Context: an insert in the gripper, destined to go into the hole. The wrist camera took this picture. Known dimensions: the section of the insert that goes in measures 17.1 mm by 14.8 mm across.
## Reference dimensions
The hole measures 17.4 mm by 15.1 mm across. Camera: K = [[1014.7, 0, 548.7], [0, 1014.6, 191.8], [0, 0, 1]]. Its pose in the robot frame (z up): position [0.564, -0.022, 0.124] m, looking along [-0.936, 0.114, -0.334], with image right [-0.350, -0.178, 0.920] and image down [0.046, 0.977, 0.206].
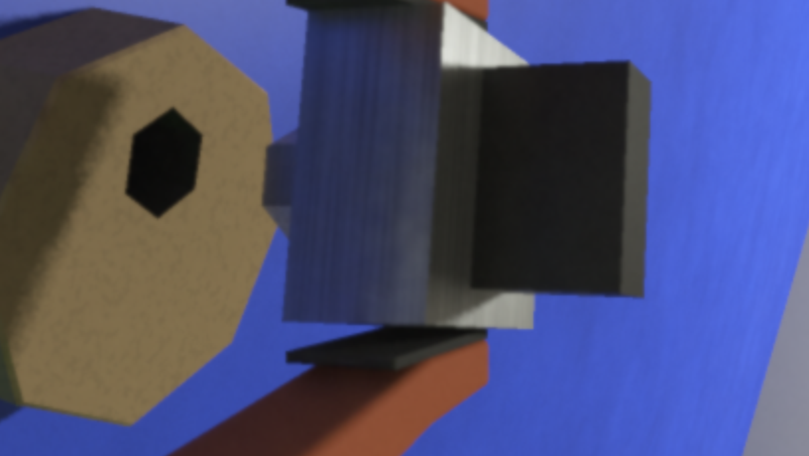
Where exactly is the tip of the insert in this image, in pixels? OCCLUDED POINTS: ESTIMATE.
x=293, y=183

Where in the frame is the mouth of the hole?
x=165, y=163

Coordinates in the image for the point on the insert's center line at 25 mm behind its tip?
x=451, y=182

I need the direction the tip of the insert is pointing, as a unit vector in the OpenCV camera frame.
[-0.94, 0.00, 0.34]

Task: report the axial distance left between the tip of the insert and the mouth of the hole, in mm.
22.6 mm

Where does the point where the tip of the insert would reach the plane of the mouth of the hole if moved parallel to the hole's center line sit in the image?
x=167, y=152

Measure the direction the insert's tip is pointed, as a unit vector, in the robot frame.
[0.01, 0.21, -0.98]

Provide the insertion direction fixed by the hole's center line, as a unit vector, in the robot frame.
[0.00, 0.00, -1.00]

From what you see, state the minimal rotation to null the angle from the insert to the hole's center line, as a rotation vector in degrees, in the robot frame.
[-12, 1, 0]

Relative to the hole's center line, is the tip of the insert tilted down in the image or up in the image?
down

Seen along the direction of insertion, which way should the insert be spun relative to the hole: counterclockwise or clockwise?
It should be spun counterclockwise.
